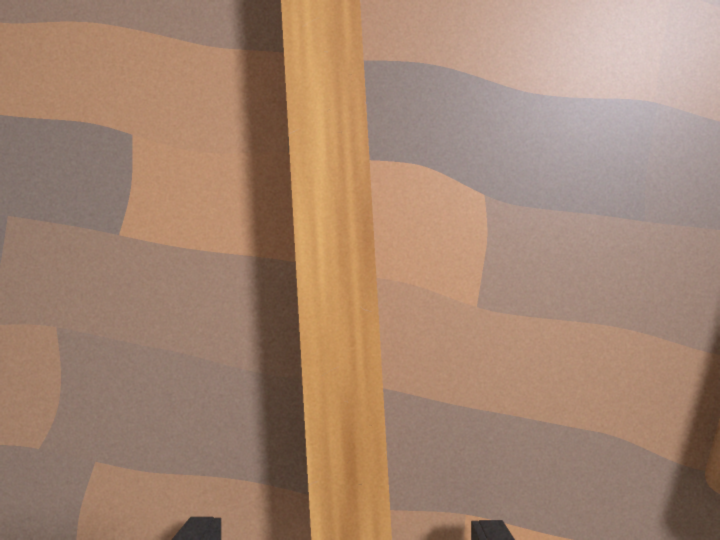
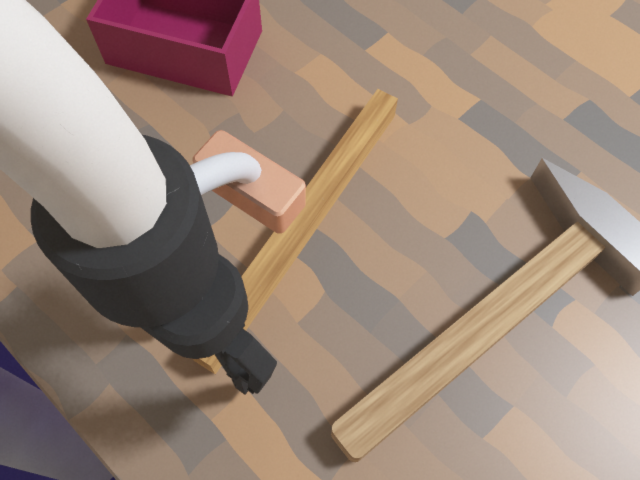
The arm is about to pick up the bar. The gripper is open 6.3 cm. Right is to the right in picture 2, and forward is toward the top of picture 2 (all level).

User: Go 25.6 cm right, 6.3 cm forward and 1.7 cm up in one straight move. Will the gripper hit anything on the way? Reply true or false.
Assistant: true
